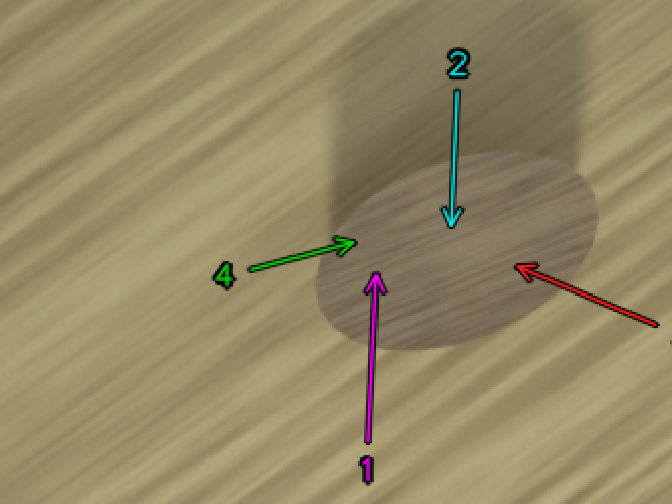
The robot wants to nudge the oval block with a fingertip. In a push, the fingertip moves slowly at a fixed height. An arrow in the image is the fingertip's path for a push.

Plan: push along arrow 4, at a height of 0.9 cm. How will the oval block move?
It slides along with almost no turn.
